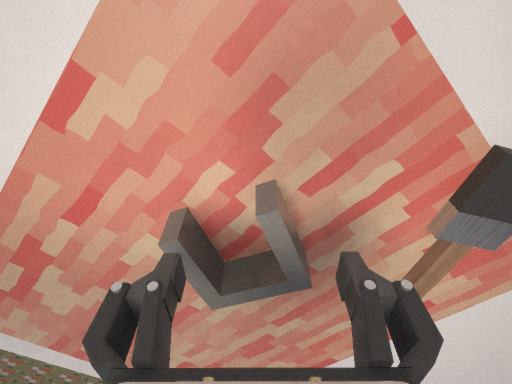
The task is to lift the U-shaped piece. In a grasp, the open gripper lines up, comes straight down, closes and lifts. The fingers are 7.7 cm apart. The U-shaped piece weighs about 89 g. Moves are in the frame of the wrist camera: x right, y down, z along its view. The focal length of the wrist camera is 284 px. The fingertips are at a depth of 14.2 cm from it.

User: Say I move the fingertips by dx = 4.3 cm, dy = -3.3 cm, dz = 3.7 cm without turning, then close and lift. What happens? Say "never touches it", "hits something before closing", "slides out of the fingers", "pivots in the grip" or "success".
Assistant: hits something before closing

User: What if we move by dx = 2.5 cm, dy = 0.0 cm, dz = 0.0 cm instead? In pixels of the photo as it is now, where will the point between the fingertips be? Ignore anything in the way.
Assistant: (310, 265)

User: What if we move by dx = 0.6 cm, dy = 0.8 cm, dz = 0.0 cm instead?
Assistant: (272, 282)

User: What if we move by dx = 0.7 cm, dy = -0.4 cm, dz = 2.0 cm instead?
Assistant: (272, 248)

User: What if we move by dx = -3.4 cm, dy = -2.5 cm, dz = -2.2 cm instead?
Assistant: (181, 219)
